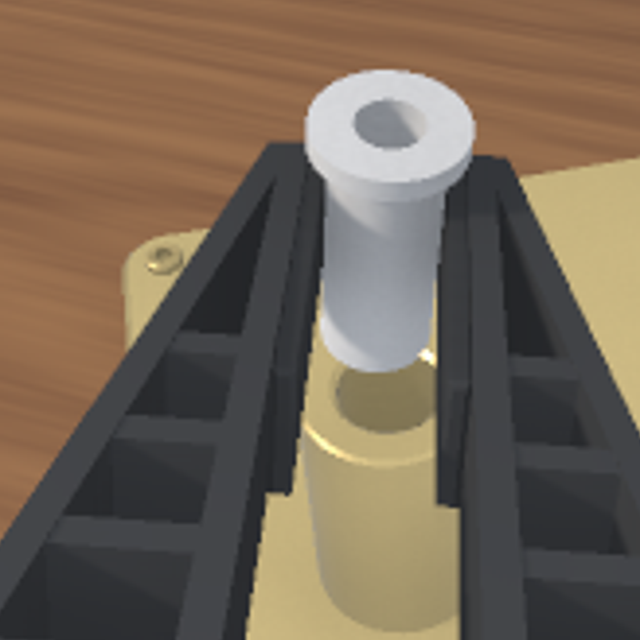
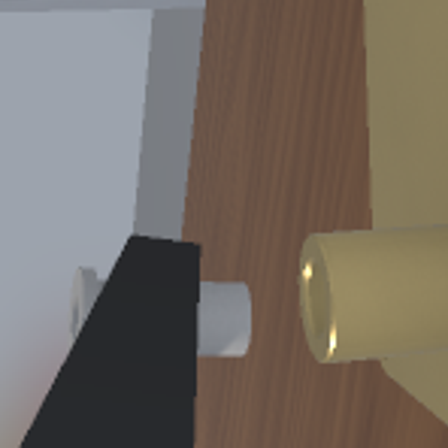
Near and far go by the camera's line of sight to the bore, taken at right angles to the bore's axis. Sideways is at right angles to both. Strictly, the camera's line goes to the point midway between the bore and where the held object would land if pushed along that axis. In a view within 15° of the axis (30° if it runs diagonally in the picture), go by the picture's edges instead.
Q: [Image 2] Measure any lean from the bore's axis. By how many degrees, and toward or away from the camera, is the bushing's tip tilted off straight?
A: 3 degrees, away from the camera.

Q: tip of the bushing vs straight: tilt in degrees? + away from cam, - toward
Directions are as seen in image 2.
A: +3°

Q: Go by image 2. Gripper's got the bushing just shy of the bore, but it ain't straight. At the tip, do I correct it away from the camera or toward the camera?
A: Toward

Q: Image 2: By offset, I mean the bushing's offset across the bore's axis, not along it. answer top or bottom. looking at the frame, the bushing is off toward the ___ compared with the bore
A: bottom

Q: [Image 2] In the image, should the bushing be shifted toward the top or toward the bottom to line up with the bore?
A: Toward the top

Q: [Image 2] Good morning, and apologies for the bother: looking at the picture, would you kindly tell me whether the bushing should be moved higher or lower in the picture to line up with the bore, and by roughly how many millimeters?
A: Higher, by 1.9 mm

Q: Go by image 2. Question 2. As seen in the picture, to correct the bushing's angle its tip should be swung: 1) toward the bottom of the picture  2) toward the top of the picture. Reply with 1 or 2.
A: 2

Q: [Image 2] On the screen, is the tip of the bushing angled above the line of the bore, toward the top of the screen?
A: No

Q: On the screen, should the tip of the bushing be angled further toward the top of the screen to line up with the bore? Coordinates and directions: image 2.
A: Yes

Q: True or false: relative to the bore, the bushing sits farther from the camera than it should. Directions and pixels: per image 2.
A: False

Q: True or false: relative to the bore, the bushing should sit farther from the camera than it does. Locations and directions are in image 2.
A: True

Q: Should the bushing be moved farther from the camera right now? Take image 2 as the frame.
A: Yes
